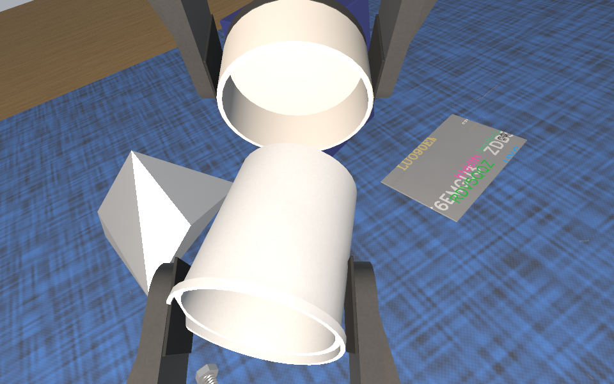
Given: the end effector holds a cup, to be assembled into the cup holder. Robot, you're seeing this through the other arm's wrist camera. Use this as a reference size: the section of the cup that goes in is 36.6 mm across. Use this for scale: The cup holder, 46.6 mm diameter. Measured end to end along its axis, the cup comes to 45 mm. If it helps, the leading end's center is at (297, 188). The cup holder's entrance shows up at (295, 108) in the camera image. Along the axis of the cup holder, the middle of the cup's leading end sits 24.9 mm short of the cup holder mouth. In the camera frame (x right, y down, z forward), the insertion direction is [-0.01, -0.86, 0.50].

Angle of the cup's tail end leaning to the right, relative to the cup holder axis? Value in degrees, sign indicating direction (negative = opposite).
-13
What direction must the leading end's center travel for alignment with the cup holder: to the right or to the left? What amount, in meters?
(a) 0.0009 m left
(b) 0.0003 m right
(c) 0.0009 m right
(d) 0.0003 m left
a
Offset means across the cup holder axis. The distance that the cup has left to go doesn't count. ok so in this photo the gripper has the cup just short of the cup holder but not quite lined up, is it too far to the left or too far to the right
too far to the right
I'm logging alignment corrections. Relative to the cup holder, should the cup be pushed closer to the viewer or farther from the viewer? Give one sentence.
It should be pushed closer to the viewer.
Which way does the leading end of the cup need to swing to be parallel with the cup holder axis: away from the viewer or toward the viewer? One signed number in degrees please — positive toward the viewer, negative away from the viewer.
10
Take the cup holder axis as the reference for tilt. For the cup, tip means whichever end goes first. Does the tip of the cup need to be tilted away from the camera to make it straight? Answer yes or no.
no
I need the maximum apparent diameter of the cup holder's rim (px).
146
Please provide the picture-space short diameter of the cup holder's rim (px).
104
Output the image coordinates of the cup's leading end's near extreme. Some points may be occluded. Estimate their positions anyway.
(300, 144)
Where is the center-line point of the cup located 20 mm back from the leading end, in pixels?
(281, 241)
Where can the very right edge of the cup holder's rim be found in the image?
(367, 109)
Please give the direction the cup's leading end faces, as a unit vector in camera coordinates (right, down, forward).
[0.20, -0.74, 0.64]
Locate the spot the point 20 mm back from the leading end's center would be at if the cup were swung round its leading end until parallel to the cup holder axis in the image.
(297, 249)
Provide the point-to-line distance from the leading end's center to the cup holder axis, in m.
0.0087
